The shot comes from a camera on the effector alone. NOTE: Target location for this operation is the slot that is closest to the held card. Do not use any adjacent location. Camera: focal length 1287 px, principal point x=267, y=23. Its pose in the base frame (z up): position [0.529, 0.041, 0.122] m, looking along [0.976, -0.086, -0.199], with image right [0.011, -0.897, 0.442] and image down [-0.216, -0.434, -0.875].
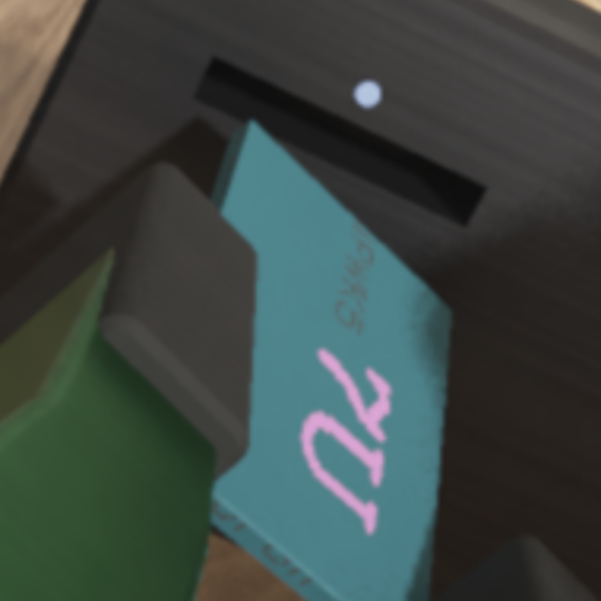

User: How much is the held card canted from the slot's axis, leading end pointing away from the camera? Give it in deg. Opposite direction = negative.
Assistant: -17.1
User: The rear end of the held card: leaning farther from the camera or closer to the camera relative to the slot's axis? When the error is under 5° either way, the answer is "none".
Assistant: Farther
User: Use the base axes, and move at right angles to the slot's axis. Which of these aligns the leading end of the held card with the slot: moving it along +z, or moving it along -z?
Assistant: +z
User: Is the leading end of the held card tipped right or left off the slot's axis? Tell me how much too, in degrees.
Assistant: 12.0° right
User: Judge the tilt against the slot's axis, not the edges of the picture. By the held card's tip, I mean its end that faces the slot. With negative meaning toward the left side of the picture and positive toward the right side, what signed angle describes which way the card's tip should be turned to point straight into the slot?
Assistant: -12.0°
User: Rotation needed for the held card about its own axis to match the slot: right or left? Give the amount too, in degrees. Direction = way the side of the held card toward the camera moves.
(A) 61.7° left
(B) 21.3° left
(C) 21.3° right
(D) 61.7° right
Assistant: B
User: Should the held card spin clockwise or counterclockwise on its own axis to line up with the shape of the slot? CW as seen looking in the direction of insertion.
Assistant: Counterclockwise
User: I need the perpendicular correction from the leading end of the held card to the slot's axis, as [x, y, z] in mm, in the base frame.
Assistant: [0.0, 2.2, 4.2]
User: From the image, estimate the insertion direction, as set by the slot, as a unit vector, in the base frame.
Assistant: [1.00, 0.00, 0.00]
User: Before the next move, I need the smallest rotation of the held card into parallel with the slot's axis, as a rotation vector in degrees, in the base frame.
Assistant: [0, 21, 1]
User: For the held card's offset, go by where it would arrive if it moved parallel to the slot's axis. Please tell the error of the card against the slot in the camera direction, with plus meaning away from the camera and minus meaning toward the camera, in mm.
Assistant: +4.8 mm
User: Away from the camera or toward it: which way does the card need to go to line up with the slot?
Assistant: toward
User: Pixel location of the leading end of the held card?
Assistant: x=345, y=222
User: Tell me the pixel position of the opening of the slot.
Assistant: x=341, y=143
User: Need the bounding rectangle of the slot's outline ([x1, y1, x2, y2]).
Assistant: [191, 54, 488, 228]
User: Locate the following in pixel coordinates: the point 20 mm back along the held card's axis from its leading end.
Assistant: x=308, y=411
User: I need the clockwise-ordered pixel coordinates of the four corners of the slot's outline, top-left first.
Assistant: x=213, y=54, x=488, y=187, x=465, y=228, x=191, y=98
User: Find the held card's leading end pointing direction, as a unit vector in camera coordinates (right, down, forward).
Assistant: [0.18, -0.51, 0.84]
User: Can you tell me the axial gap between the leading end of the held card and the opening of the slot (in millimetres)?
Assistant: 6.1
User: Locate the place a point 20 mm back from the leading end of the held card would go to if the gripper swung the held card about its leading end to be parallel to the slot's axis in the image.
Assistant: x=359, y=334
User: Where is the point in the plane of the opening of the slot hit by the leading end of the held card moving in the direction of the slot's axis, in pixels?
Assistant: x=341, y=196
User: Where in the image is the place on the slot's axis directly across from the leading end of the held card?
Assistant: x=344, y=166
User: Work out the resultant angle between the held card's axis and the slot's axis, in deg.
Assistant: 20.8
